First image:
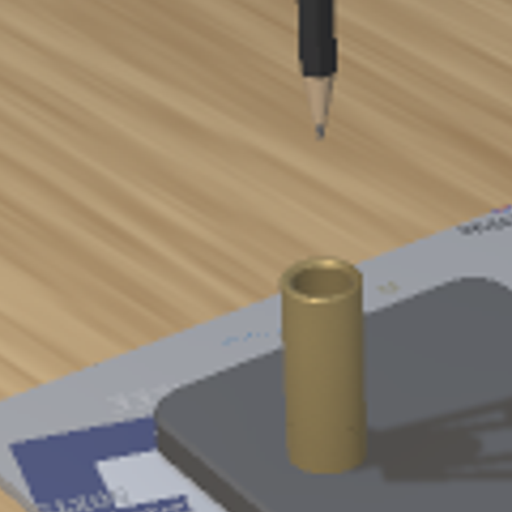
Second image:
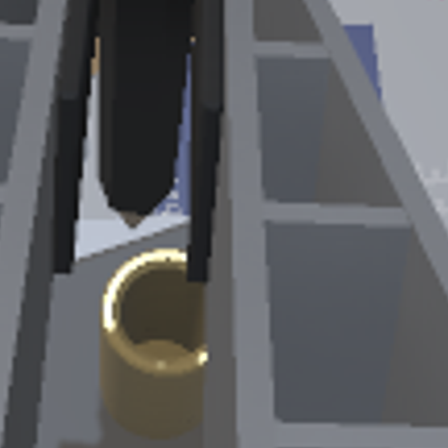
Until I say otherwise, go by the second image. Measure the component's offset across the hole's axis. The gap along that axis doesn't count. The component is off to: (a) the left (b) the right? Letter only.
a
